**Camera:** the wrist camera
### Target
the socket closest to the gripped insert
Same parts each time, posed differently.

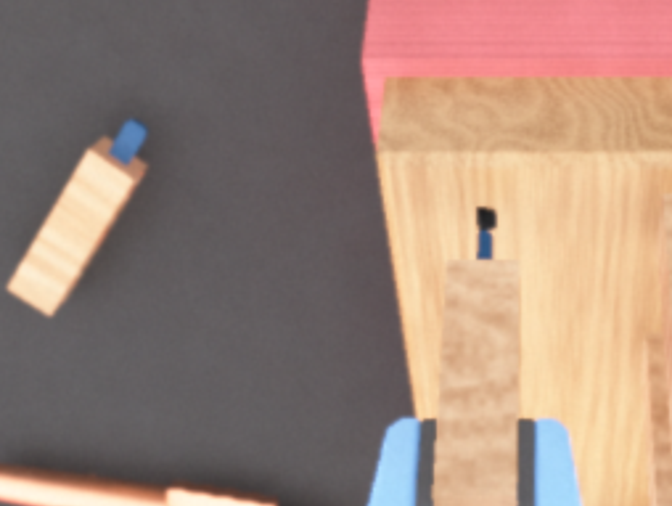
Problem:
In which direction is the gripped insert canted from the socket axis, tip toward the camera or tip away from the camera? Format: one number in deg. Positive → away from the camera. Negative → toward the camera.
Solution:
0
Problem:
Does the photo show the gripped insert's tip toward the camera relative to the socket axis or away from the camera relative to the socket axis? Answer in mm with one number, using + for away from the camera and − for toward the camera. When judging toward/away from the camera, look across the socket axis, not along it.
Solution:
0.0
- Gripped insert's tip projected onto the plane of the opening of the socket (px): (486, 219)
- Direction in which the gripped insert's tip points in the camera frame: [0.00, -0.84, 0.54]
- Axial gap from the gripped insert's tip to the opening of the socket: 3.5 mm

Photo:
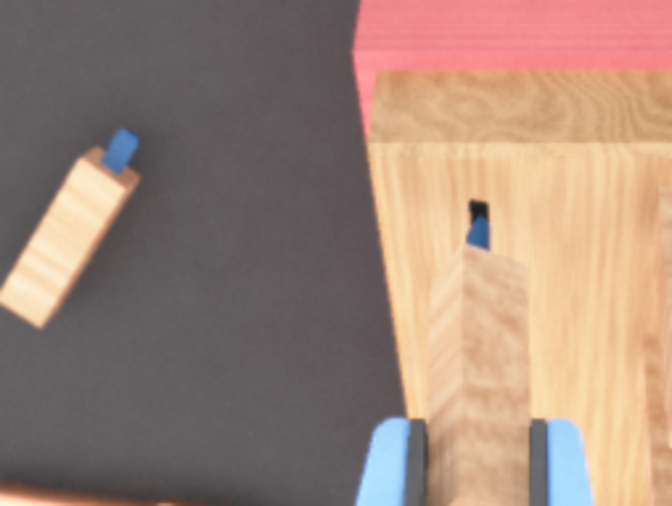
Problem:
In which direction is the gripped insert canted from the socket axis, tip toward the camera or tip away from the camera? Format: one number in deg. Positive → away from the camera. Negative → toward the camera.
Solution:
-7
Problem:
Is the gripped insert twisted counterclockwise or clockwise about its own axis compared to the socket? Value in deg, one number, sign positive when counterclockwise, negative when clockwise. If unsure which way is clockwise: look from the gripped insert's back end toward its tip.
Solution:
-30
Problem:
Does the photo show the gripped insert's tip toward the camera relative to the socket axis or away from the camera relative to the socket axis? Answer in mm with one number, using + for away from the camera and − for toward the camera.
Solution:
0.0
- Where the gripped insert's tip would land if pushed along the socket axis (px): (479, 212)
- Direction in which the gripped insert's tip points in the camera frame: [-0.02, -0.88, 0.47]
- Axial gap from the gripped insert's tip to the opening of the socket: 2.2 mm

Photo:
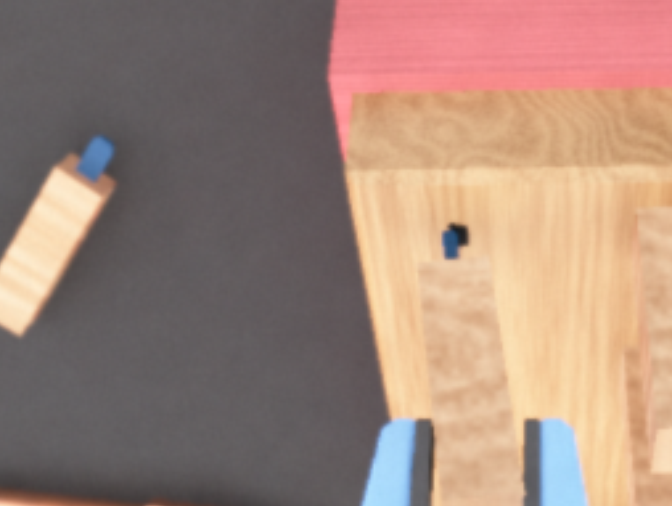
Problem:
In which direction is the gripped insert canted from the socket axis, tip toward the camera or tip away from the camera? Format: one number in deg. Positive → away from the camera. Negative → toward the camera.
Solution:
0
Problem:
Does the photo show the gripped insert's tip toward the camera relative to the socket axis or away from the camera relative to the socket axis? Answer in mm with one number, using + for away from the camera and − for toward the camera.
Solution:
+0.1
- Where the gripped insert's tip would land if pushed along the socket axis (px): (449, 236)
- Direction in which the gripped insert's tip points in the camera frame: [-0.13, -0.84, 0.52]
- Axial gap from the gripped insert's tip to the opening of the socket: 0.2 mm

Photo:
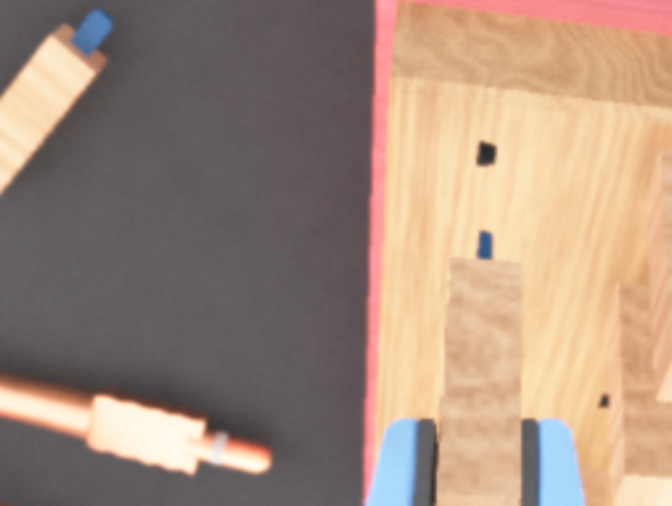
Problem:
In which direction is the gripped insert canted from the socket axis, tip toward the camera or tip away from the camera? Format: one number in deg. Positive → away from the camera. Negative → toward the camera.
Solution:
+2
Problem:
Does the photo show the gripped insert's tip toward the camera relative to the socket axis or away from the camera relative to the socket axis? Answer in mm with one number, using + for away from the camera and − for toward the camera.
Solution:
+2.2
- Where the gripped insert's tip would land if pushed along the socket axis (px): (488, 166)
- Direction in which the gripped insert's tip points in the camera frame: [0.00, -0.84, 0.54]
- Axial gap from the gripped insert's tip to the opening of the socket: 13.3 mm

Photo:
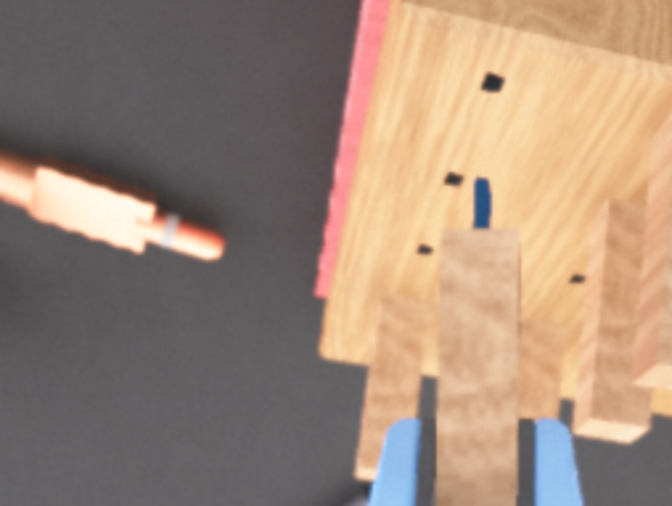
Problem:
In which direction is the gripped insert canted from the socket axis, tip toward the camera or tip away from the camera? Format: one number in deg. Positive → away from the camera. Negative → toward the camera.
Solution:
-1
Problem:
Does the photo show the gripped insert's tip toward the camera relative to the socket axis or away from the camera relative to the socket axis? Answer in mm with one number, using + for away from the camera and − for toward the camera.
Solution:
-1.8
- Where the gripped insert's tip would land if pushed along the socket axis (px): (494, 75)
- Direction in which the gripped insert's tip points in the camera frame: [0.00, -0.98, 0.19]
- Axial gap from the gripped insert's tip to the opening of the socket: 14.9 mm

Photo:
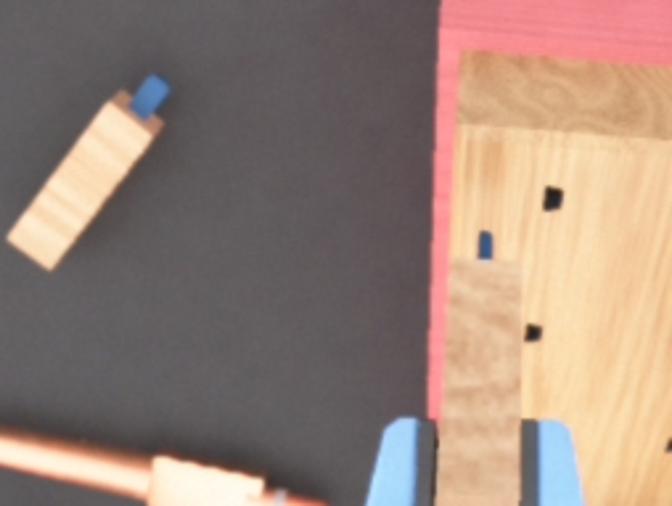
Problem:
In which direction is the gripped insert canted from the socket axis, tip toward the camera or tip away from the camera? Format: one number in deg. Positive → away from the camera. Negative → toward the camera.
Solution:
0
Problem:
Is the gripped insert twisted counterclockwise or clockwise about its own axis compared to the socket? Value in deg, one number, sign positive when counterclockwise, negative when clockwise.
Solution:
0
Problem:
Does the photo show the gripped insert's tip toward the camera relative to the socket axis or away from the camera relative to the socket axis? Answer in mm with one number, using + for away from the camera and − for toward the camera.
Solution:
+1.3
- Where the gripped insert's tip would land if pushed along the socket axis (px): (486, 204)
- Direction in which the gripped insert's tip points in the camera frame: [0.00, -0.84, 0.54]
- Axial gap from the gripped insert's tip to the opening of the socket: 6.2 mm
